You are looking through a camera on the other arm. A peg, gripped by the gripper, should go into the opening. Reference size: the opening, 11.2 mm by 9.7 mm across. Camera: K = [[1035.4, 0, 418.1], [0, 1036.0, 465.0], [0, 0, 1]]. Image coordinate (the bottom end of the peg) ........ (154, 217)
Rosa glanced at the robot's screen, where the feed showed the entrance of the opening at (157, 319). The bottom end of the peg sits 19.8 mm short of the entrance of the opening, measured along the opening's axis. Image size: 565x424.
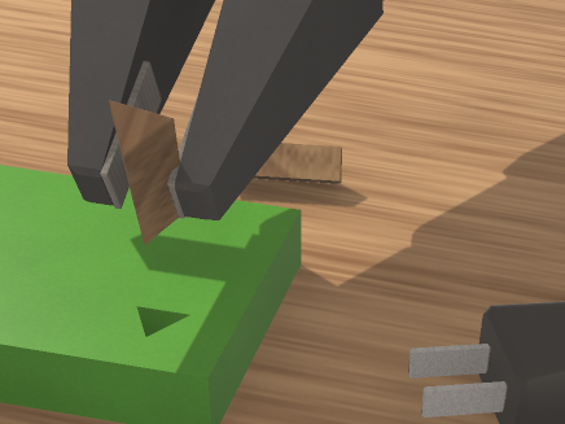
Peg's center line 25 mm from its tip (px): (138, 140)
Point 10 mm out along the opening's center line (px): (152, 274)
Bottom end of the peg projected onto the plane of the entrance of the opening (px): (164, 308)
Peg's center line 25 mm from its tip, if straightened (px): (140, 84)
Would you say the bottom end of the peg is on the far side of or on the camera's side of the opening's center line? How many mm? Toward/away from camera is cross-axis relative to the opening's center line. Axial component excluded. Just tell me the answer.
Far side, 3.7 mm
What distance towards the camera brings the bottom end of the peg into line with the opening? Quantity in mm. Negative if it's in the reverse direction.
3.7
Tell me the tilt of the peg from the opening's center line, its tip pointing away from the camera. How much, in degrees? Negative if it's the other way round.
32
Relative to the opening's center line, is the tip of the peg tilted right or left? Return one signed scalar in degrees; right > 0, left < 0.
3
